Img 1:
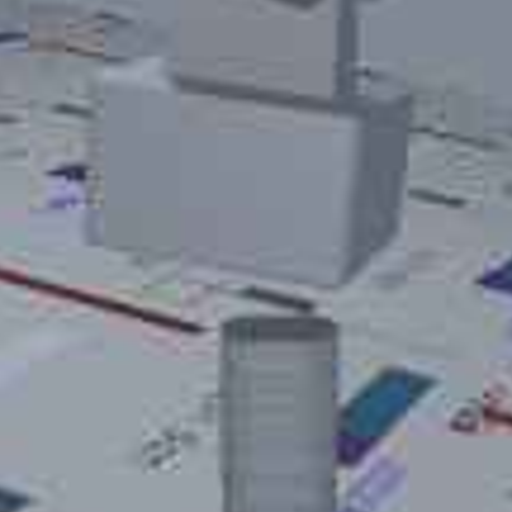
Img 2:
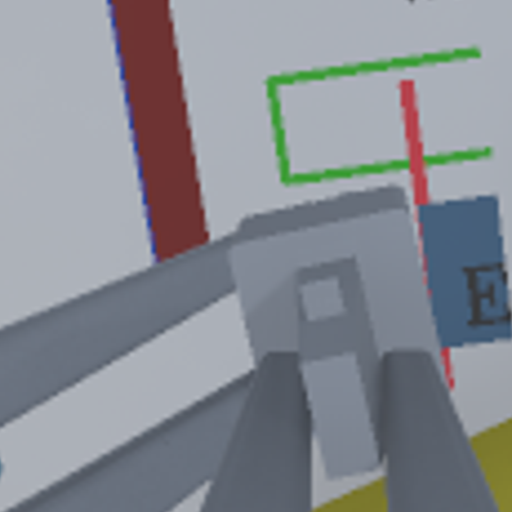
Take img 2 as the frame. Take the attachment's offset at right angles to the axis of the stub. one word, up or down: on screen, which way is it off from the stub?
up
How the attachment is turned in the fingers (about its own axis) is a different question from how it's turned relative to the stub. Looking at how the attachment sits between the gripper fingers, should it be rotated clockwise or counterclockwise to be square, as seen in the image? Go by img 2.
Clockwise
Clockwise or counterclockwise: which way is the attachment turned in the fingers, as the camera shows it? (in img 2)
counterclockwise
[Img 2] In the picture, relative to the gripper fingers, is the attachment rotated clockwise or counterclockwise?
It's rotated counterclockwise.
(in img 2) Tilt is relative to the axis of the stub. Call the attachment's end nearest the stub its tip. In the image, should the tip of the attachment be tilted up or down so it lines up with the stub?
down
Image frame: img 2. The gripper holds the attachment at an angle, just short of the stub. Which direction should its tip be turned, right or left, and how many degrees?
Right, 3.0 degrees
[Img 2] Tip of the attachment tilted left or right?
Left
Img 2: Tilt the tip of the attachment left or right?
Right
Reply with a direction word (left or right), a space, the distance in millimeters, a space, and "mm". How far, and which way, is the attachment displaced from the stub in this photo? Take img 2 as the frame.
right 1.5 mm
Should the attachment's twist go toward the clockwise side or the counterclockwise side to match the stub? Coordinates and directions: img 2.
counterclockwise
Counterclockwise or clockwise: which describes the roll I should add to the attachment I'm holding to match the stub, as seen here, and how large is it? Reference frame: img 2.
Counterclockwise, 18.2°.
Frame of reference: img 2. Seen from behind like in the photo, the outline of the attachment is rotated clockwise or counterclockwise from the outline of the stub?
clockwise
